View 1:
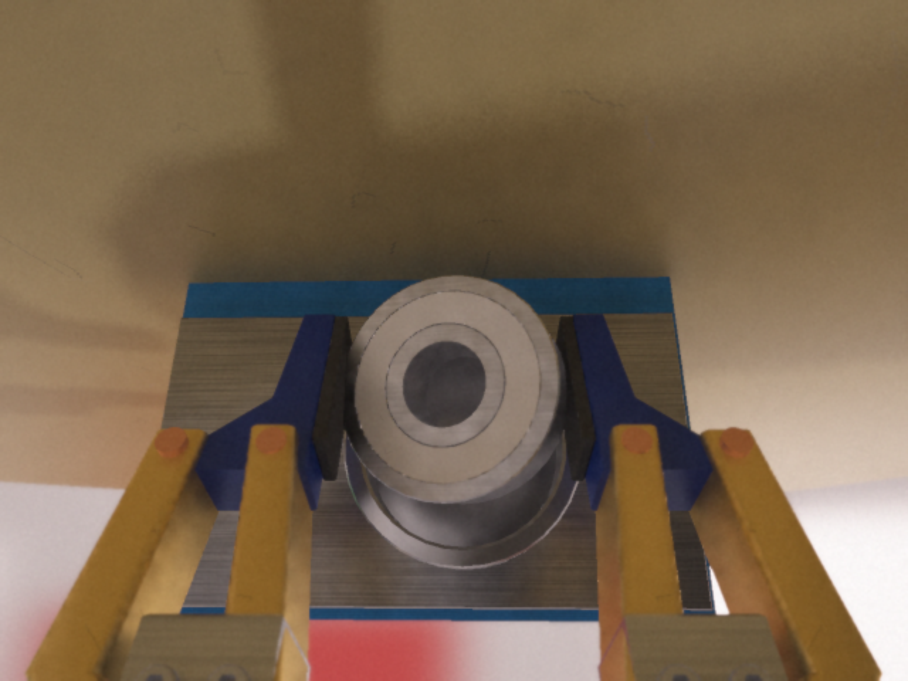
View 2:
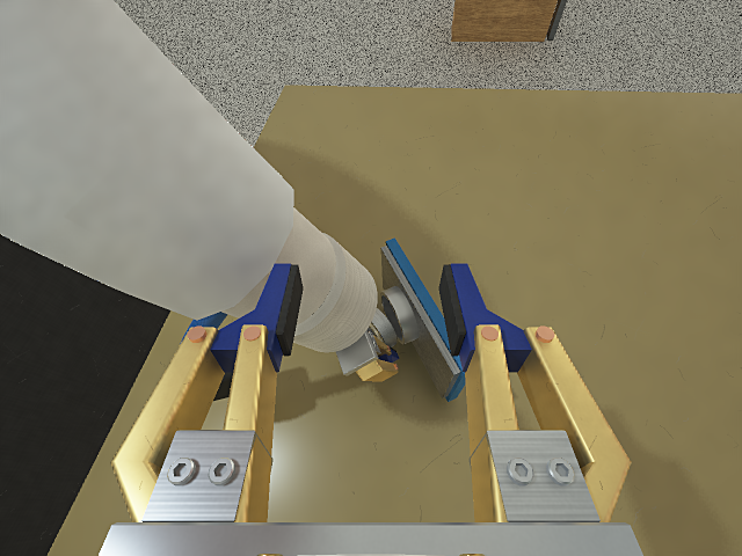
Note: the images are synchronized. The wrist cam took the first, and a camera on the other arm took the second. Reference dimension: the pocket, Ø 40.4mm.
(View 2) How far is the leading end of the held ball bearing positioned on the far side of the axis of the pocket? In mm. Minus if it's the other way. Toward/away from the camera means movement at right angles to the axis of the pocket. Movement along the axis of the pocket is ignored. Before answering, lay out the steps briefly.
View 2: leading end at (381, 325), pocket at (391, 318)
View 1: leading end at (463, 395), pocket at (462, 441)
Let g be the gap along the axis, d the offset away from view 2's camera, and s the offset downward in view 2
s ≈ 2.3 mm
In view 2 it looks 10.2 mm out along the axis: 0.98 g + 0.18 d = 10.2
In view 1 it looks 8.5 mm out along the axis: 0.21 g + 0.85 d + 0.49 s = 8.5
Solving: g = 9.2 mm, d = 6.4 mm
Final answer: 6.4
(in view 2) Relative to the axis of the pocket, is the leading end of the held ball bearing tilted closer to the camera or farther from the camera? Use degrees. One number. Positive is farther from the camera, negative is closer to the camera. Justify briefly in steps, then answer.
If it were straight, the held ball bearing would be seen about 81° from end-on
It's seen about 70° from end-on
Its tail end leans 81 - 70 = 11° closer to the camera, so its leading end points farther from the camera
Final answer: 11
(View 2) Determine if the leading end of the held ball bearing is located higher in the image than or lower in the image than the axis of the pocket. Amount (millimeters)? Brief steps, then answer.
Leading end at (381, 325), pocket at (391, 318)
Gap along the axis ≈ 9.2 mm
Pushed straight in, it lands at (391, 321)
Its miss has a component of 2.7 px down in the image
Scale that way ≈ 1.18 px/mm
Offset = 2.7 / 1.18 = 2.3 mm
Final answer: 2.3 mm lower
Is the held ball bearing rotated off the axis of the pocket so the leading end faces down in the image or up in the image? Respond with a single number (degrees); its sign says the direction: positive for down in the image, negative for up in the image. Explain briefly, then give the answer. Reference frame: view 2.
Leading end at (381, 325)
10 mm back along its center line: (372, 331)
If it were straight, that would be at (371, 329)
The difference has a component of 2.4 px down in the image
At about 1.19 px/mm, that's 2.4 / 1.19 = 2.0 mm
Its tail end leans asin(2.0 / 10) = 12° that way, so its leading end points up in the image
Final answer: -12
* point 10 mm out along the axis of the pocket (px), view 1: (461, 429)
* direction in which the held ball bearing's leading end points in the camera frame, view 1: [0.30, 0.25, 0.92]
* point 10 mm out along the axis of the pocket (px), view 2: (380, 322)
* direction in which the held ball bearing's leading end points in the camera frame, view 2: [0.78, -0.49, 0.39]
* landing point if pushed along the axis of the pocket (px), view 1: (464, 408)
